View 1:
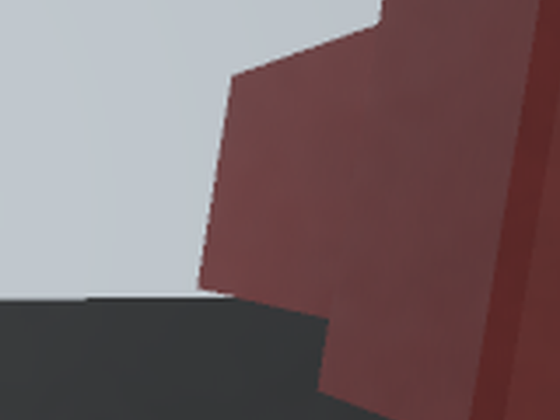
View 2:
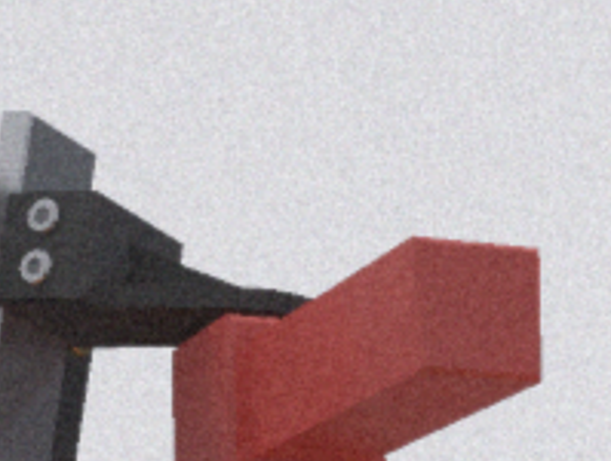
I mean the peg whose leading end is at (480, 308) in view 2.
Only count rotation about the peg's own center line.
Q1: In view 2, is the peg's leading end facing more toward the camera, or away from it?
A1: Toward
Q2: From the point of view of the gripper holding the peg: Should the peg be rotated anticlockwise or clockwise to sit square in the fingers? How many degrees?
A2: 9° anticlockwise
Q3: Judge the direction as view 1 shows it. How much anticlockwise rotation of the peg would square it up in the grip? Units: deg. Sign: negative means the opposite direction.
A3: 9
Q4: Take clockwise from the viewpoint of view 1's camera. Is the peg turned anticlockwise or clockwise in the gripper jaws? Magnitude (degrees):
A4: 9° clockwise
